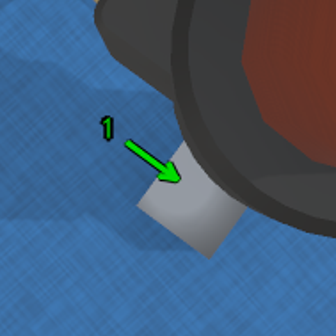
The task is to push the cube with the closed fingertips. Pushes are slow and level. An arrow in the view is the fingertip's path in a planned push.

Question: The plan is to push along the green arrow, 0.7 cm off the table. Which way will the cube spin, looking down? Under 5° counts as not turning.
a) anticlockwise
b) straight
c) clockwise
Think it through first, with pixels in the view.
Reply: The push goes from (128, 143) to (176, 178).
In the view, it goes mostly right.
The center of mass is at (198, 194).
The push's line passes through the center of mass.
Pushing right, through the center of mass, slides it with almost no turn.
Answer: b
